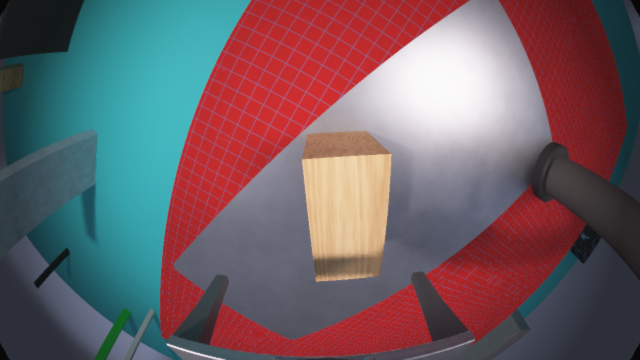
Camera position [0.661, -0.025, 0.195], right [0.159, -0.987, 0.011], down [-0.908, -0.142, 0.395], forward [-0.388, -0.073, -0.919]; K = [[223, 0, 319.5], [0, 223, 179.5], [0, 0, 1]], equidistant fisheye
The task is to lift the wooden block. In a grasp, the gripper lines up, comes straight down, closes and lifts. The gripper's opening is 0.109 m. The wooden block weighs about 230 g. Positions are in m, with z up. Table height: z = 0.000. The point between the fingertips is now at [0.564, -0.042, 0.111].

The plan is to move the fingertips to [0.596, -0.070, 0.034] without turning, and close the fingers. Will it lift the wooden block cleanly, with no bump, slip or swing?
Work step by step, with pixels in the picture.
Open fingertips: [292, 183] and [422, 181]
Their height above the table: 0.034 m
Way in: clear.
The fingers overlap it by 0.039 m from their tips.
Width at the pads: 0.053 m
Once gripped, the pads press on it about 5° from head-on.
Weight: about 230 g
Center of mass: [343, 203], 0.017 m horizontally from the middle of where it's gripped
The pads can hold that.
Answer: Yes

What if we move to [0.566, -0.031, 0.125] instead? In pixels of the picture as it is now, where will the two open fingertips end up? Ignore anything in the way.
[201, 290] and [403, 293]

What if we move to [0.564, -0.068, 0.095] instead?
[274, 267] and [436, 258]

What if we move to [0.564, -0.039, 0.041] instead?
[250, 215] and [380, 214]

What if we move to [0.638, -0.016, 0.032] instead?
[229, 122] and [373, 119]
